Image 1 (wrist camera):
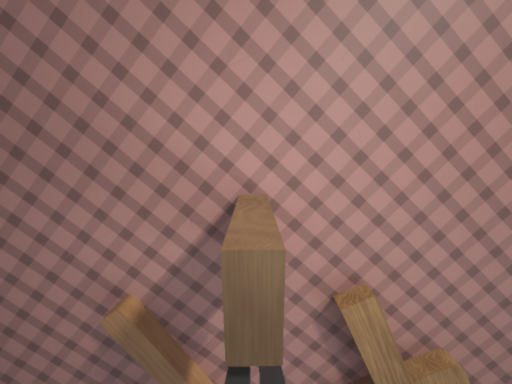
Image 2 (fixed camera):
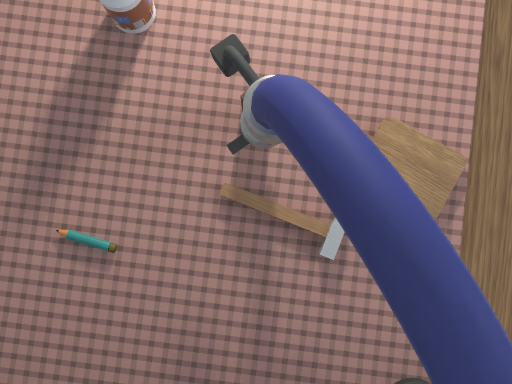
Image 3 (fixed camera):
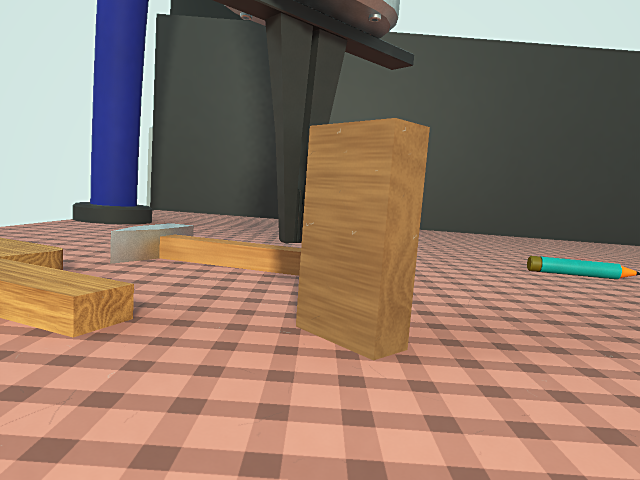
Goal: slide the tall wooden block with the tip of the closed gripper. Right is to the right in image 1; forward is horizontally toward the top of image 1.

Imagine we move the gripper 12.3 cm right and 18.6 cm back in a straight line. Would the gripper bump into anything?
No.
